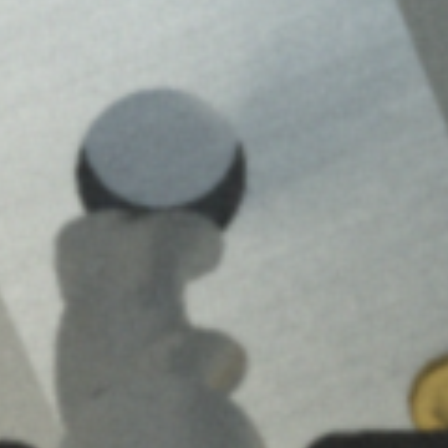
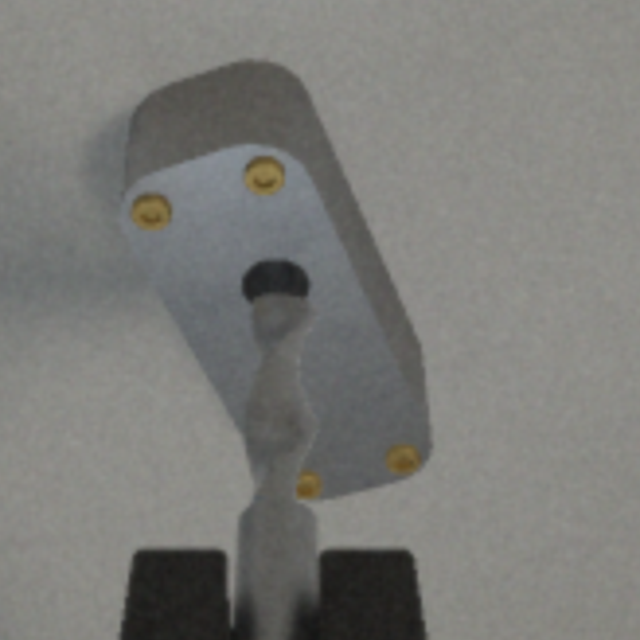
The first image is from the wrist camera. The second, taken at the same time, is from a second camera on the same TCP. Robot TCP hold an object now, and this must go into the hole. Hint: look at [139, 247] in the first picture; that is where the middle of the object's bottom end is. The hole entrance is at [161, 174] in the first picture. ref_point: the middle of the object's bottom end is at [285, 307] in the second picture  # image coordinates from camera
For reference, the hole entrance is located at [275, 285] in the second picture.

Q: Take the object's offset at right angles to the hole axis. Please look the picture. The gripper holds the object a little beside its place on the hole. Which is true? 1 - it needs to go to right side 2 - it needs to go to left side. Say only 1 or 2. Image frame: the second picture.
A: 2
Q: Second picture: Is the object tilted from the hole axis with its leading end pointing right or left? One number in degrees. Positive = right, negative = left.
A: 1
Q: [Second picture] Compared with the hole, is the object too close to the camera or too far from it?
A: Too close
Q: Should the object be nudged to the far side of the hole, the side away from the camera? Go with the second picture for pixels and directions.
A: Yes
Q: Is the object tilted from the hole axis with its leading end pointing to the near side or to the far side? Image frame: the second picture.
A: far side
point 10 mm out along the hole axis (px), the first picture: [161, 201]
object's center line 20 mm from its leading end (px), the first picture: [148, 343]
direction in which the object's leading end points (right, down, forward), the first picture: [-0.05, -0.32, 0.95]
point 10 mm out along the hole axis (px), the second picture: [275, 332]
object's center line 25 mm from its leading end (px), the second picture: [281, 427]
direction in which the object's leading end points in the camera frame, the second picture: [0.03, -0.62, 0.78]
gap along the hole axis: 8 mm
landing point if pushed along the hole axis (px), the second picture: [284, 270]
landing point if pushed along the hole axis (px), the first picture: [139, 224]
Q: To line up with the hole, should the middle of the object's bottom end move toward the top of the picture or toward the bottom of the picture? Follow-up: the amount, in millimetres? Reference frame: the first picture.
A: 3 mm up
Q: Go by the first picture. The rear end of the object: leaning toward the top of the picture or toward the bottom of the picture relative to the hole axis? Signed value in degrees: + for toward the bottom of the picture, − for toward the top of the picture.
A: 4
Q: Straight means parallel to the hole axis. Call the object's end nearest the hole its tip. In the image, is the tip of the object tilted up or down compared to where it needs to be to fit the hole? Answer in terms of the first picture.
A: up
